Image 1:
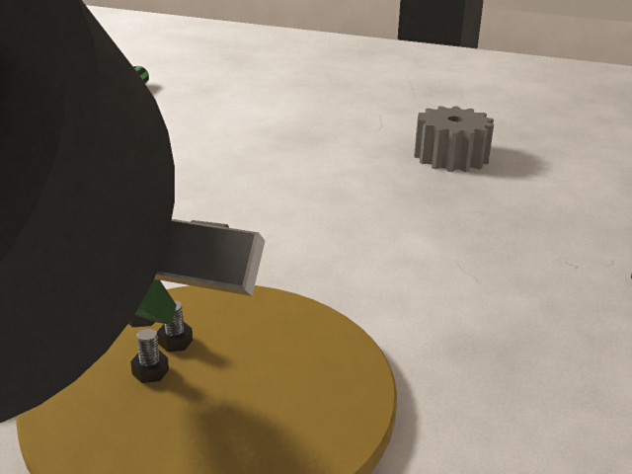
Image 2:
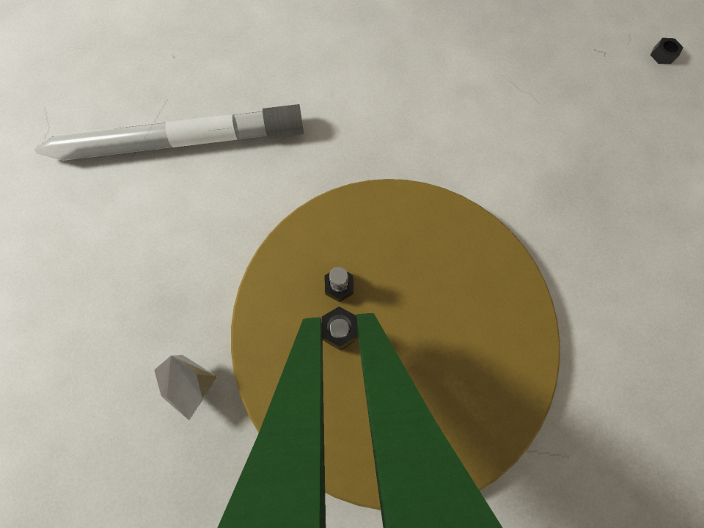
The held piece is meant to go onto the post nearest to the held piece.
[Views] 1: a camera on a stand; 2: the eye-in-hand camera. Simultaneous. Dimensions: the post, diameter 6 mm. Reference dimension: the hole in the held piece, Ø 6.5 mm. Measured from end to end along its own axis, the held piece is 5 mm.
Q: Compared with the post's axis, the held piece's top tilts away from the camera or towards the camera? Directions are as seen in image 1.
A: Away

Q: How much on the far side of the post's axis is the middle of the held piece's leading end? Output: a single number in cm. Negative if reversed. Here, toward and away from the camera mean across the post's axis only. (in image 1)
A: -0.2

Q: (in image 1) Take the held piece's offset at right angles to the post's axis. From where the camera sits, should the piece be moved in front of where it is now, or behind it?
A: behind

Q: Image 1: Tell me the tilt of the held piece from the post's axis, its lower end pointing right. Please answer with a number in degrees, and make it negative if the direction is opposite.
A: -2

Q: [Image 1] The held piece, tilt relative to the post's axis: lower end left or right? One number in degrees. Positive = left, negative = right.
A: 2

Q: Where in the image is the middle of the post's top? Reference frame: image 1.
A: (146, 334)

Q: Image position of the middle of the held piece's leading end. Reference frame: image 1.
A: (142, 318)

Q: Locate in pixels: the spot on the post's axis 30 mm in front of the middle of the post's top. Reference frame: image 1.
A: (138, 246)

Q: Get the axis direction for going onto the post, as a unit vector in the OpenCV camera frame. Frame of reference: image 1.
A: [-0.02, 0.87, 0.49]

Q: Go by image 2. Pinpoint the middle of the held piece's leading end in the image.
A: (339, 330)

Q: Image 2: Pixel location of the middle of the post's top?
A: (339, 327)

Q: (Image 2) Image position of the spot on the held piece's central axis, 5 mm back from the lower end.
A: (339, 326)

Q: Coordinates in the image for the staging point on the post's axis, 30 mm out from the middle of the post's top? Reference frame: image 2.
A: (338, 308)

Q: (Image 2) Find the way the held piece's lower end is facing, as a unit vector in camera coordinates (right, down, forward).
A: [-0.01, 0.36, 0.93]

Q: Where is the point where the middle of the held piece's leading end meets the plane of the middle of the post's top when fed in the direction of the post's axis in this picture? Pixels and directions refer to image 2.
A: (339, 333)

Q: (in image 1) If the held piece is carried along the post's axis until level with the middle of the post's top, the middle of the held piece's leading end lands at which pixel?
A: (144, 337)
